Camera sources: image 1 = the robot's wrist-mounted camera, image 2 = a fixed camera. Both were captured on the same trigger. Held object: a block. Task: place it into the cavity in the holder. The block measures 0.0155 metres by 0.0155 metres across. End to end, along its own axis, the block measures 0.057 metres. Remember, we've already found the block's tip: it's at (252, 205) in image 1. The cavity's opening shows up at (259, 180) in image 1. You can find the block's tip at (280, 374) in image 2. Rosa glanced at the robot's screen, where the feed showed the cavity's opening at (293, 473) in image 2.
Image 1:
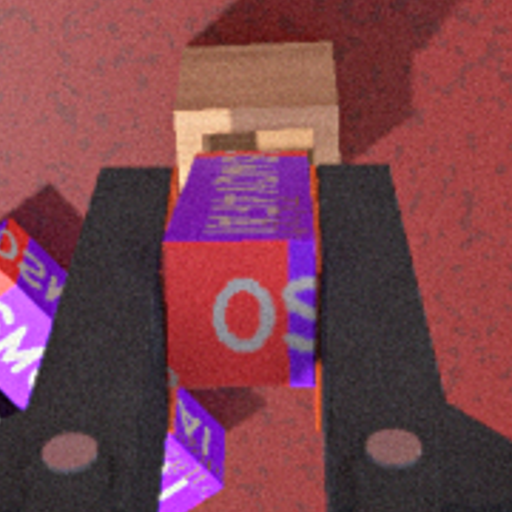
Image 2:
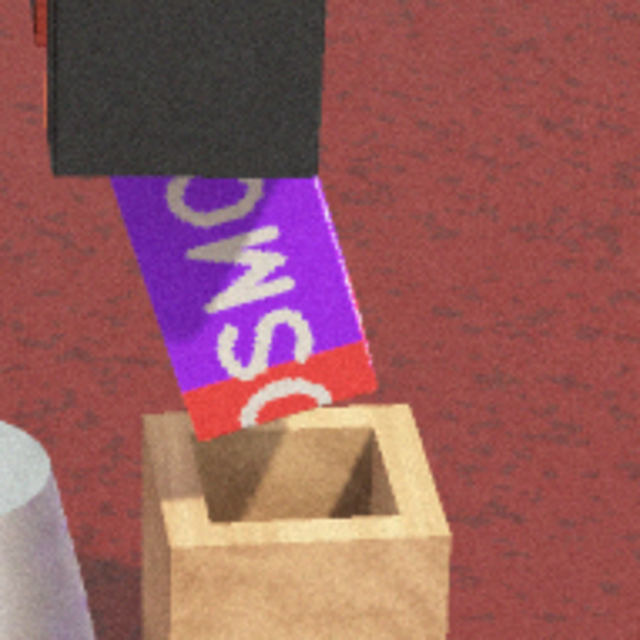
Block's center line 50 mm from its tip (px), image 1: (241, 298)

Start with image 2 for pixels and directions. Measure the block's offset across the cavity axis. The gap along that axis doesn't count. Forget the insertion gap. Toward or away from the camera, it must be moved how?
Away from the camera

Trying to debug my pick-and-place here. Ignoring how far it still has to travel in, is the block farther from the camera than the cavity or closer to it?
Closer
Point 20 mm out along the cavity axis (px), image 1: (258, 249)

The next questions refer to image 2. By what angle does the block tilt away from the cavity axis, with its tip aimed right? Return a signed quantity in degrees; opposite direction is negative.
16.8

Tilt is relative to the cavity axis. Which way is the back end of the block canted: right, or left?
It's canted left.

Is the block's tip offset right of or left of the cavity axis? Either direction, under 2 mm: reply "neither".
neither

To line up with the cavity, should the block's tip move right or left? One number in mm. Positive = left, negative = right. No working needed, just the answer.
-1.3
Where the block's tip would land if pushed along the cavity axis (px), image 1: (253, 172)

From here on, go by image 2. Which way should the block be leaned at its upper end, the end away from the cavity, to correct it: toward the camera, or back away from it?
Back away from it
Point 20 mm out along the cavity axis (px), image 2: (297, 261)
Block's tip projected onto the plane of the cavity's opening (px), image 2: (278, 479)
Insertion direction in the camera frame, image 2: [-0.07, 0.85, 0.53]
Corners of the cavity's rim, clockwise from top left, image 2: (188, 432), (373, 425), (400, 515), (209, 523)

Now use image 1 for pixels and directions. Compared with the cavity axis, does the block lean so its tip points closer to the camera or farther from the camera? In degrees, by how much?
Farther, 16.9°
